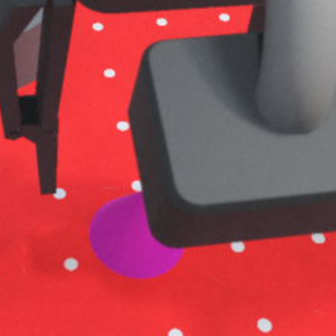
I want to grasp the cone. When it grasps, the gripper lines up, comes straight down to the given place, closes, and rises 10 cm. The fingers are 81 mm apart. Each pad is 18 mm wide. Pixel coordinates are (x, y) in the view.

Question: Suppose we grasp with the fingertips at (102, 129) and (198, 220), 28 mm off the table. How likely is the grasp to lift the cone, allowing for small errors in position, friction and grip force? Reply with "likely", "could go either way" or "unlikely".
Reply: unlikely
